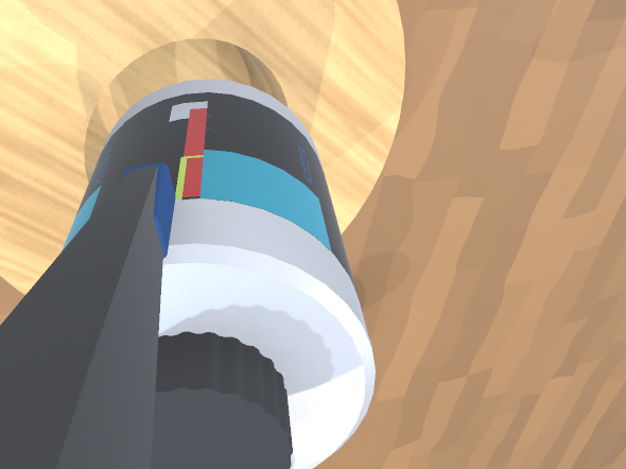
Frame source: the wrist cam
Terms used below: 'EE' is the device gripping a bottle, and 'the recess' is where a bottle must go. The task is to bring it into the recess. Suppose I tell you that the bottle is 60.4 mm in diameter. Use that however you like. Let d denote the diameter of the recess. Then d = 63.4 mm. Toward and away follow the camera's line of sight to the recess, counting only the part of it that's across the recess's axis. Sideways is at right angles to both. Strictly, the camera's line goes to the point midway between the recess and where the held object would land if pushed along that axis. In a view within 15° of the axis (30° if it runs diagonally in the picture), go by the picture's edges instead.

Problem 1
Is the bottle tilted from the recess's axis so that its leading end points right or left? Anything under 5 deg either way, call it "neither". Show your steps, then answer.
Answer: Leading end at [209, 186]
50 mm back along its center line: [203, 300]
If it were straight, that would be at [290, 292]
The difference has a component of 72.5 px left
At about 4.79 px/mm, that's 72.5 / 4.79 = 15.1 mm
Its tail end leans asin(15.1 / 50) = 18° that way, so its leading end points right
Answer: right
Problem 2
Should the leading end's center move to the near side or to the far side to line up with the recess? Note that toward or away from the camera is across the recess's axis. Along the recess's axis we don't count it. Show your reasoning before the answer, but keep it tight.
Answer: Leading end at [209, 186], recess at [192, 149]
Gap along the axis ≈ 18.9 mm
Pushed straight in, it lands at [188, 158]
Its miss has a component of 4.1 px to the far side
Scale that way ≈ 2.97 px/mm
Offset = 4.1 / 2.97 = 1.4 mm
Answer: near side
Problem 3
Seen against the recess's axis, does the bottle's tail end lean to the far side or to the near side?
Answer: near side
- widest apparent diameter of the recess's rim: 218 px
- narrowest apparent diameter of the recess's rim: 190 px
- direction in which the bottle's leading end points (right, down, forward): [0.02, -0.58, 0.81]
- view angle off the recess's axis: 30 deg
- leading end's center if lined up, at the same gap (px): [214, 177]
